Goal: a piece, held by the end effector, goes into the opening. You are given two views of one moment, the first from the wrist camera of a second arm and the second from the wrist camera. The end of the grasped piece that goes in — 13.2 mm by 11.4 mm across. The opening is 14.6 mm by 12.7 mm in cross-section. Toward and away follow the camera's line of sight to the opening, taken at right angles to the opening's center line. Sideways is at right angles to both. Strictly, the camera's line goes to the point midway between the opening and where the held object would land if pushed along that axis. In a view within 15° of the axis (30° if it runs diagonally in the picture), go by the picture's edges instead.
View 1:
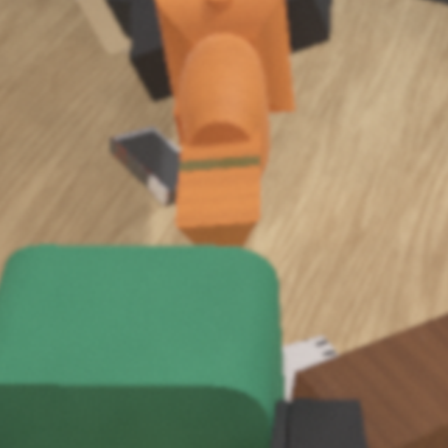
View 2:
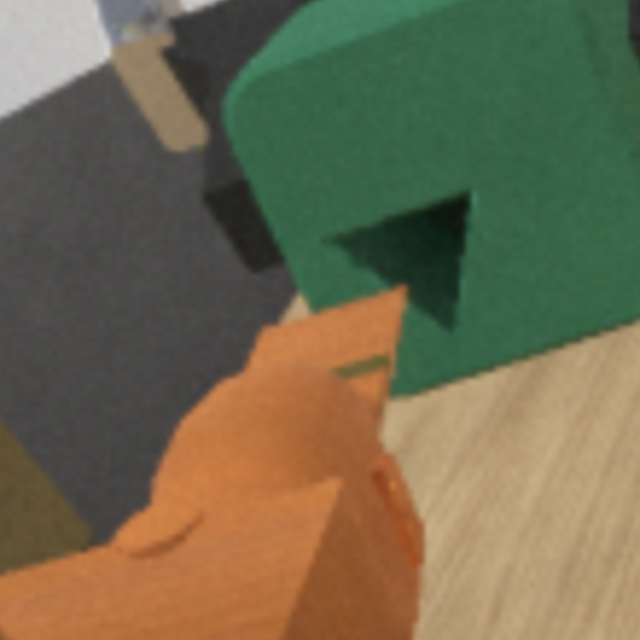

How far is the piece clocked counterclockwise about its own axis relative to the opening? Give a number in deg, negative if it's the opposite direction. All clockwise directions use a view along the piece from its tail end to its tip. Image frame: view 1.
-3
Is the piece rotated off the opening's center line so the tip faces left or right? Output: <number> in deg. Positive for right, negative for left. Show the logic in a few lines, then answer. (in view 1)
Tip at (220, 242)
50 mm back along its center line: (227, 76)
If it were straight, that would be at (244, 63)
The difference has a component of 14.7 px left
At about 5.38 px/mm, that's 14.7 / 5.38 = 2.7 mm
Its tail end leans asin(2.7 / 50) = 3° that way, so its tip points right
Final answer: 3
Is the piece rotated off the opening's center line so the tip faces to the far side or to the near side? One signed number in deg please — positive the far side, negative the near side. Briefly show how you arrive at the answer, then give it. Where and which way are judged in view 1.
Tip at (220, 242)
50 mm back along its center line: (227, 76)
If it were straight, that would be at (244, 63)
The difference has a component of 15.4 px to the far side
At about 4.54 px/mm, that's 15.4 / 4.54 = 3.4 mm
Its tail end leans asin(3.4 / 50) = 4° that way, so its tip points to the near side
Final answer: -4
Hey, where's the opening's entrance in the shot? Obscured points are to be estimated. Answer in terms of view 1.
(196, 355)
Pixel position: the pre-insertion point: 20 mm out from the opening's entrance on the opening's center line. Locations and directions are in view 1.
(209, 260)
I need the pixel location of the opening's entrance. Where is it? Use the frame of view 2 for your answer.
(418, 258)
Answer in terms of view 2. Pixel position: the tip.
(351, 345)
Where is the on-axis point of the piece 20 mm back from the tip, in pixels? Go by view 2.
(321, 447)
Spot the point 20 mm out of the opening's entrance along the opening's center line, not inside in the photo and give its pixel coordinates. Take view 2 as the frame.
(377, 335)
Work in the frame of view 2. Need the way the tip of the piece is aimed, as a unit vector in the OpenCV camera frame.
[-0.01, -0.49, 0.87]
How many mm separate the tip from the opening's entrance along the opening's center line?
23.1 mm
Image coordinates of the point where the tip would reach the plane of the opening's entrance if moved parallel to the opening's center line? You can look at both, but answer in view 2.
(400, 255)
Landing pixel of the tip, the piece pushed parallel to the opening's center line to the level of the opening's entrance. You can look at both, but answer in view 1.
(206, 352)
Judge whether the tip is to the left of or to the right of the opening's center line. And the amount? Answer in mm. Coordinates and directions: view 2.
1.6 mm left
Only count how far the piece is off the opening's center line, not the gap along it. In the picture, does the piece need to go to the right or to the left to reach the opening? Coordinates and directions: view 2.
It needs to go to the right.
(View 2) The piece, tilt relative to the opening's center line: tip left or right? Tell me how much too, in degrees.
5 degrees left
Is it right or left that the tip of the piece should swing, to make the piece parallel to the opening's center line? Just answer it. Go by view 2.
right
